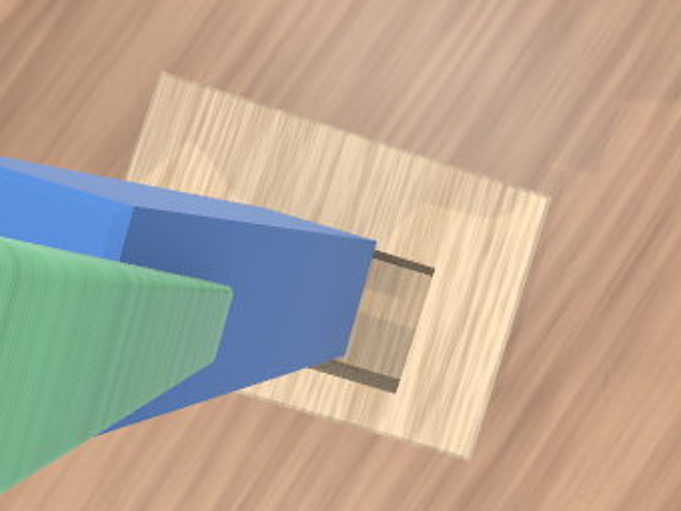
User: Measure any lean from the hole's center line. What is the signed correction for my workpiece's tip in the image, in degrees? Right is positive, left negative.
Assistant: -9.2°

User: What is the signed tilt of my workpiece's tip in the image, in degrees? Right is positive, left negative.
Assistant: 9.2°

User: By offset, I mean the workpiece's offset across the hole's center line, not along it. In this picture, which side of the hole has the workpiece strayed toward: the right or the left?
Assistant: It has strayed toward the left.

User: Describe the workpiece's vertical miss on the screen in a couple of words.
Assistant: Too far up

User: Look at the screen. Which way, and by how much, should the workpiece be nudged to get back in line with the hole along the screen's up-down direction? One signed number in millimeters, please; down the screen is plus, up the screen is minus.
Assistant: +6.6 mm

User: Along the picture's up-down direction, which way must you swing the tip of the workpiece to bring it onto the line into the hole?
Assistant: Downward
